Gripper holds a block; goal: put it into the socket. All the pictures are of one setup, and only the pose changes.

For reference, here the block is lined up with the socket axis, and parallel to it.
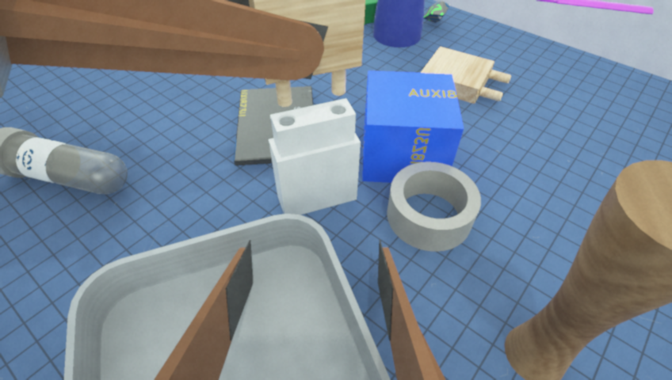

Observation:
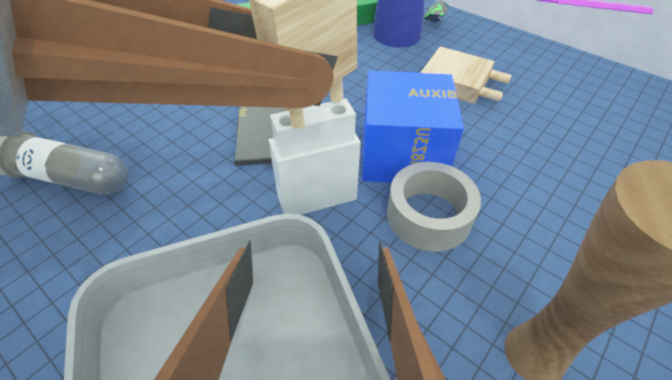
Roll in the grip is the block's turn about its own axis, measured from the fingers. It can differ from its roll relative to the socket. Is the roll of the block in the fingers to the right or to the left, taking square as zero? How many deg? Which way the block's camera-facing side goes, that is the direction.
right, 27°

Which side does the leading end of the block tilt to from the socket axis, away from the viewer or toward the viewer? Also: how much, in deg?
away, 1°

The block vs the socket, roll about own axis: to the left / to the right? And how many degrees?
right, 27°

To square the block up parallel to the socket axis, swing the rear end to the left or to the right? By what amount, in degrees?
right, 3°

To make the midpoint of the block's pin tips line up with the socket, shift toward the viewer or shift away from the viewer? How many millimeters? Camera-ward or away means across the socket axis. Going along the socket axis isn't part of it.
toward, 0.6 mm

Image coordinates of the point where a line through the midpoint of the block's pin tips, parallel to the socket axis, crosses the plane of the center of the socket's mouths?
(318, 113)

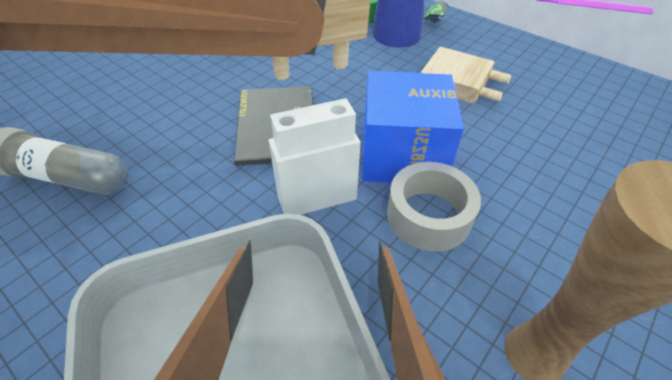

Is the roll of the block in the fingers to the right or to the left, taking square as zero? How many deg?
right, 5°

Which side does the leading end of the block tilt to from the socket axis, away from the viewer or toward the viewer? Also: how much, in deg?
away, 6°

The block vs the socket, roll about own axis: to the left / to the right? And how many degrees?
left, 1°

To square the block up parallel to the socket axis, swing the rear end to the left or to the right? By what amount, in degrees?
left, 1°

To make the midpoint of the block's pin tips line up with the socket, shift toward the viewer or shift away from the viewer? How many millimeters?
away, 2.2 mm

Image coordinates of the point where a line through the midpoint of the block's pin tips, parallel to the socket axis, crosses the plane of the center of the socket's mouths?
(313, 117)

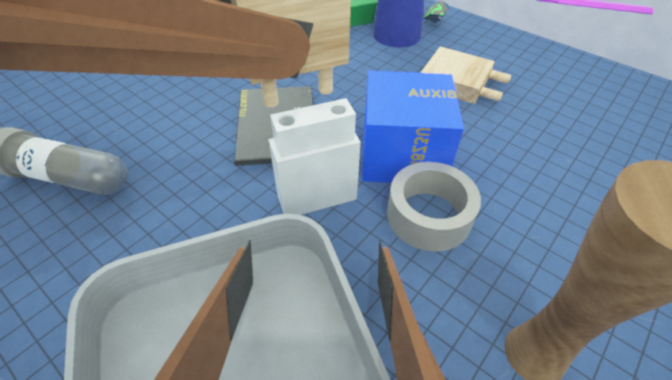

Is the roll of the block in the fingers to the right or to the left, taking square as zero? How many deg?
0°

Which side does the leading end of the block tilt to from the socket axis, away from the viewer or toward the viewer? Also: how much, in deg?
0°

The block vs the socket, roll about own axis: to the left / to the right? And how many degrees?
right, 2°

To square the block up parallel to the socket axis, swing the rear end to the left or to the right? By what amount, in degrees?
0°

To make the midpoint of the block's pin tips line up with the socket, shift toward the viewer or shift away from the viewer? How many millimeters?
away, 2.6 mm

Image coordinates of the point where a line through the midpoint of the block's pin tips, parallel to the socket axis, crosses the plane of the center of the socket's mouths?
(300, 119)

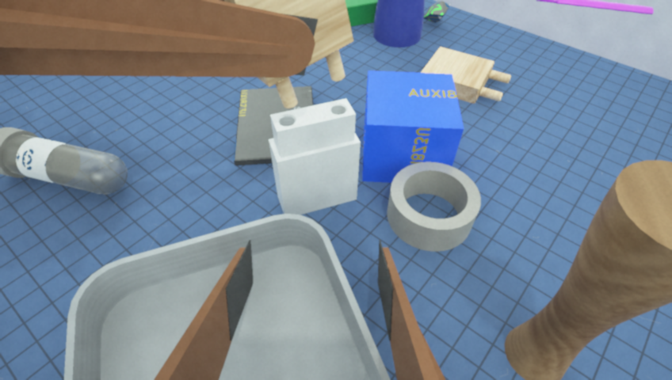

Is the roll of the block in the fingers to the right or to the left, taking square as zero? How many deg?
right, 15°

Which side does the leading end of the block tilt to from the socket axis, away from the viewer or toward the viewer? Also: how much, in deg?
toward, 4°

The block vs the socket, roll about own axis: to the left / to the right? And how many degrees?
right, 14°

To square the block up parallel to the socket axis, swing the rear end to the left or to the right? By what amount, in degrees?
right, 13°

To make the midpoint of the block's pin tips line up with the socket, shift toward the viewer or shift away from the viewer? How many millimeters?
away, 1.6 mm

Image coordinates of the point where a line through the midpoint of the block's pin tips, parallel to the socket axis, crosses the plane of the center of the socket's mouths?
(316, 116)

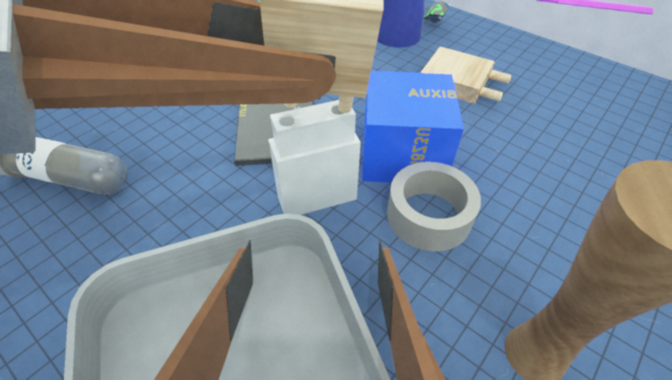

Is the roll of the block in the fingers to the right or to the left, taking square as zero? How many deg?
left, 23°

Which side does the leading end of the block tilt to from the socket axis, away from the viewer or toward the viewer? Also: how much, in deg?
away, 13°

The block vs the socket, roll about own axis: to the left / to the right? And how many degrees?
left, 23°

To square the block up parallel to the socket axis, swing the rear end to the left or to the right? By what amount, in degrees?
left, 3°

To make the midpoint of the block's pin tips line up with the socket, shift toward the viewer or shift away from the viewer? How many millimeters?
toward, 1.4 mm

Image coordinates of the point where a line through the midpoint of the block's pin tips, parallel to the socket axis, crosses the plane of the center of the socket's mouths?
(318, 112)

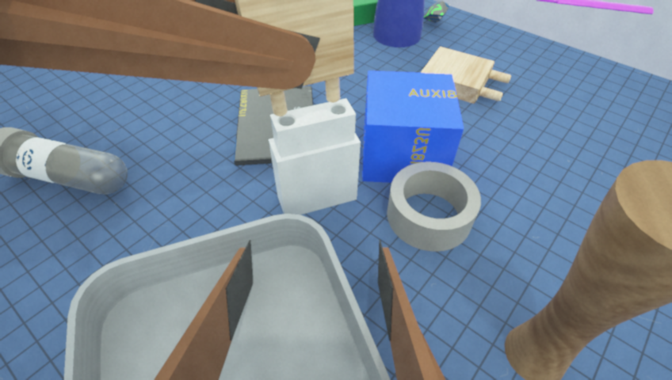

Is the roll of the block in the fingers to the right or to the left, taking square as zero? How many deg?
0°

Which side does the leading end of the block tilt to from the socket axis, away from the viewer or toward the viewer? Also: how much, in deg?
away, 1°

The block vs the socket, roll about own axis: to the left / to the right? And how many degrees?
0°

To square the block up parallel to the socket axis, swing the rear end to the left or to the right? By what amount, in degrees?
right, 3°

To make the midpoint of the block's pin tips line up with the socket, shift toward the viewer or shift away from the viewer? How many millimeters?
away, 0.7 mm

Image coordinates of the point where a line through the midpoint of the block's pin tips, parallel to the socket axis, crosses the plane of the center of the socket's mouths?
(307, 115)

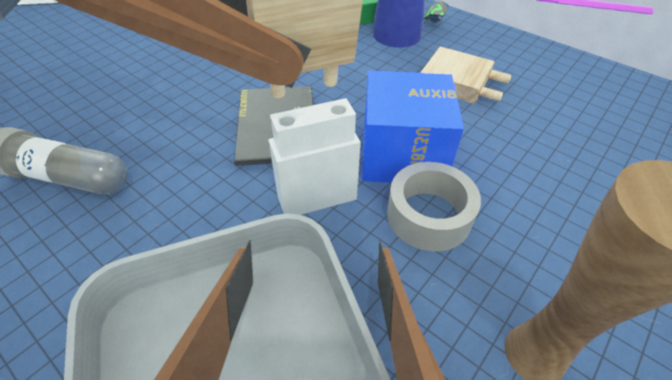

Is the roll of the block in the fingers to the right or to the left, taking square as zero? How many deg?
right, 30°

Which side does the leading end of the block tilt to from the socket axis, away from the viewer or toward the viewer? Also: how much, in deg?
away, 10°

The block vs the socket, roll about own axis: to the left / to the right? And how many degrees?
right, 1°

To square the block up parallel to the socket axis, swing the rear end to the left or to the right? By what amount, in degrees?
left, 3°

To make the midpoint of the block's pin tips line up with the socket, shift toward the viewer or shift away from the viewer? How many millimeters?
toward, 7.0 mm

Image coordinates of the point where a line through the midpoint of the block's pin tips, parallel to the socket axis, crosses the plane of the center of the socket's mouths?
(305, 104)
